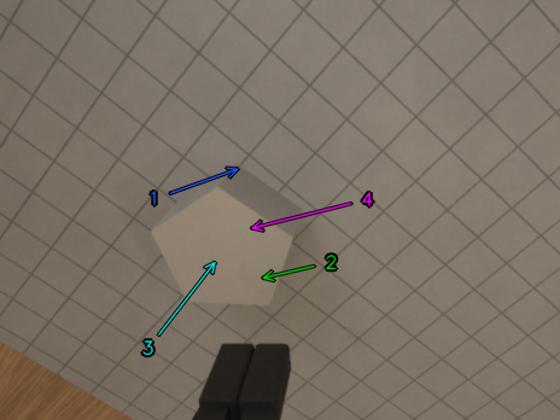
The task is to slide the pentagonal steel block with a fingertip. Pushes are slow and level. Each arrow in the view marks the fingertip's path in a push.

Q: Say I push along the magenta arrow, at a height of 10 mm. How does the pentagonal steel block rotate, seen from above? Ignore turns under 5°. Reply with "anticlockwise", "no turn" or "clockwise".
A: no turn
